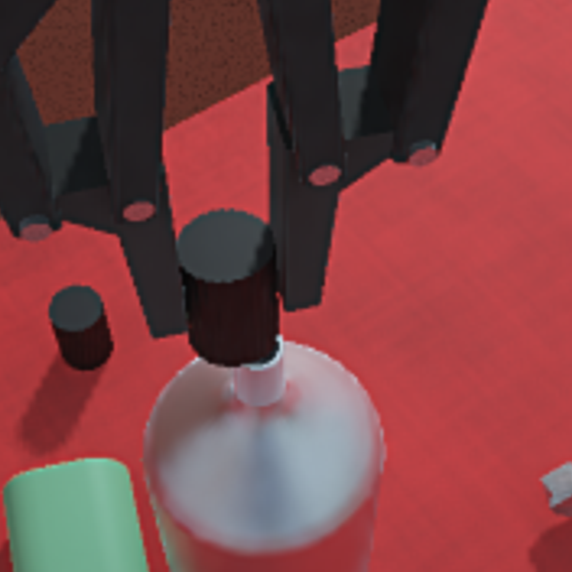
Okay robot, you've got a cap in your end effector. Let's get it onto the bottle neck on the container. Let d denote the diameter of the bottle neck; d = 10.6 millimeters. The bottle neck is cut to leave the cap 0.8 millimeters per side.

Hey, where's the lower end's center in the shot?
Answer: [233, 330]

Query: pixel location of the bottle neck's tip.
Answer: [257, 346]

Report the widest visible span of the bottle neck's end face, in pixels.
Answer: 54 px

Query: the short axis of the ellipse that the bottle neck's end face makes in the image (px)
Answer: 46 px

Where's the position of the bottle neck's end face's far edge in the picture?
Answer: [255, 323]

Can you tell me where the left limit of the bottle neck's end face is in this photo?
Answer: [229, 348]

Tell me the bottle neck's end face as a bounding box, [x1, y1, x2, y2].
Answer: [230, 323, 284, 369]

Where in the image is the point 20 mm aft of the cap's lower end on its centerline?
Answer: [226, 259]

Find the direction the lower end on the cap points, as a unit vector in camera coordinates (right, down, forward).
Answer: [0.05, 0.62, 0.78]

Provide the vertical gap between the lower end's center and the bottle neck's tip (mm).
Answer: 8 mm

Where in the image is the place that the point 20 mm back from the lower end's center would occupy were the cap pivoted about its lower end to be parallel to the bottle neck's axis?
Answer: [228, 268]

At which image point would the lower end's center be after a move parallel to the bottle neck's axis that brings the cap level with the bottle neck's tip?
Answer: [235, 352]

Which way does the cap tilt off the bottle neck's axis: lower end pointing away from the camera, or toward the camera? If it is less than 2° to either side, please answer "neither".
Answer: toward

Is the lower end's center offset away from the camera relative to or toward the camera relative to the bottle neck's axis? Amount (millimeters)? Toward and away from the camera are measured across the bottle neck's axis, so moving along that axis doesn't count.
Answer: toward, 1 mm
